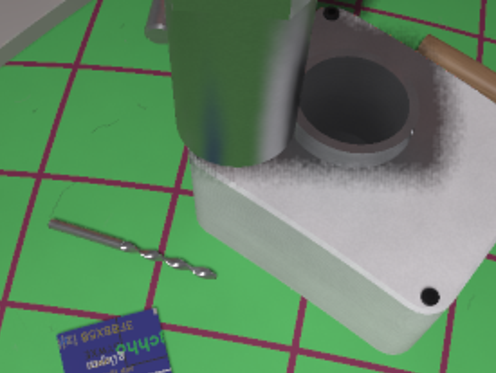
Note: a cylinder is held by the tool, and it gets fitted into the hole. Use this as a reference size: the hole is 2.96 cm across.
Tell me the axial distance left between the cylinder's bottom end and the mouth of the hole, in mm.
9.5 mm
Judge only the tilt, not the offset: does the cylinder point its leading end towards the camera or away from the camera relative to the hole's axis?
towards
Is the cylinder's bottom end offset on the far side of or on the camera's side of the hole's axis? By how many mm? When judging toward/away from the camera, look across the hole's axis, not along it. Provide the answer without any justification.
camera's side, 17.9 mm
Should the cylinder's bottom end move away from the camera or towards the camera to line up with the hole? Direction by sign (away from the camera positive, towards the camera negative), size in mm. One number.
17.9
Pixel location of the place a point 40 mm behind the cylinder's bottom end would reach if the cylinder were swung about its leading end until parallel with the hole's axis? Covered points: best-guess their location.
(236, 16)
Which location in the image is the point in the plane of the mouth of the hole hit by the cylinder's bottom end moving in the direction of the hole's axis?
(236, 137)
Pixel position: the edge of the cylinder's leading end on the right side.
(295, 126)
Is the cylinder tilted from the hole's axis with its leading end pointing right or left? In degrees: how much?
left, 1°
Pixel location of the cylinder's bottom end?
(236, 118)
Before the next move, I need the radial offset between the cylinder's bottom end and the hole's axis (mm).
33.7 mm
